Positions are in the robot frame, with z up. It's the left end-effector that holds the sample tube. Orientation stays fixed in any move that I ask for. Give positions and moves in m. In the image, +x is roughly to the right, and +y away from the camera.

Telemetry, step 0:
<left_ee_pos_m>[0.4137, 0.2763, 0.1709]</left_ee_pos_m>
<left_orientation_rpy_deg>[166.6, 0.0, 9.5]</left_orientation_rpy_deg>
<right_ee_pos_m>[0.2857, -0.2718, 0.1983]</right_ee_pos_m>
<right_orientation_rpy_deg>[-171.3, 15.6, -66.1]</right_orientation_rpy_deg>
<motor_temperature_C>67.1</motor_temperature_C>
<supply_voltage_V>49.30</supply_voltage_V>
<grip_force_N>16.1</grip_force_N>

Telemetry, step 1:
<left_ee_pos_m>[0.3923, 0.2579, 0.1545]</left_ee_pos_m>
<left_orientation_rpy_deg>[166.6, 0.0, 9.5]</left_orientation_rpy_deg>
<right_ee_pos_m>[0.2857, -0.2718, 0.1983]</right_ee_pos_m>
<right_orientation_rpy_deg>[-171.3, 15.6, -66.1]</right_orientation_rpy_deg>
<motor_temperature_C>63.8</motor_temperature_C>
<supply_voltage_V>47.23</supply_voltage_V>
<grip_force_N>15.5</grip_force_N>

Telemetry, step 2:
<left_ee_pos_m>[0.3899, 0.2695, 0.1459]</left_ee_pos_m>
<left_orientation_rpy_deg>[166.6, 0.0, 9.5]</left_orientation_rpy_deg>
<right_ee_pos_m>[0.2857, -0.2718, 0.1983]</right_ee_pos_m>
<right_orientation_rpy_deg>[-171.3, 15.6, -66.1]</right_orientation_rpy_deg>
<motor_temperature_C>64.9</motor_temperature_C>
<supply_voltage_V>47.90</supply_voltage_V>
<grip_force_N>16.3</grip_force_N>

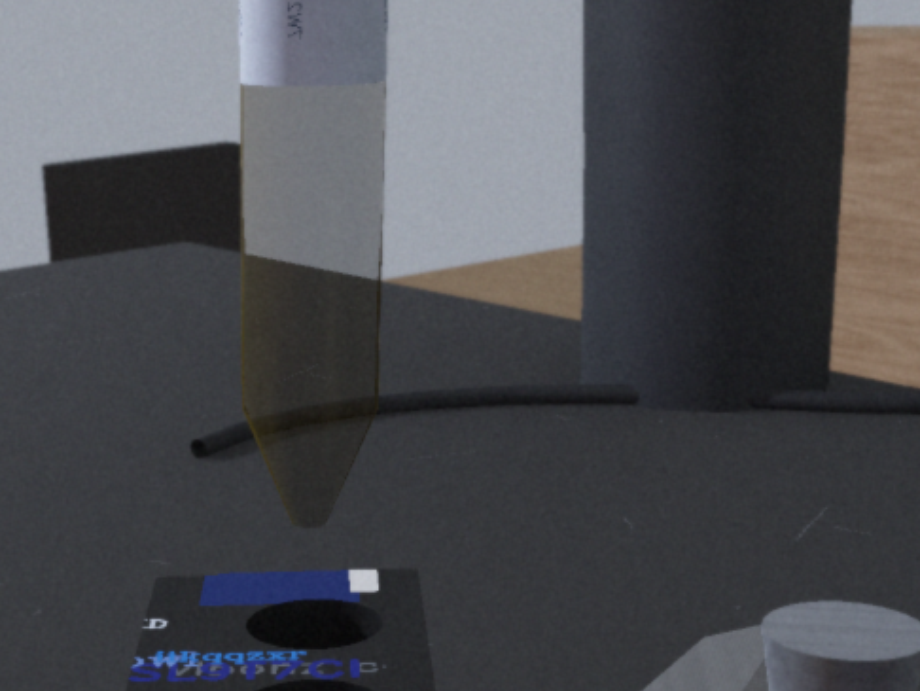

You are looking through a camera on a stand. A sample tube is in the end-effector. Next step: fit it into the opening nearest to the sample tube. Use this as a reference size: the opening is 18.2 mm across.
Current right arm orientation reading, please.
[-171.3, 15.6, -66.1]
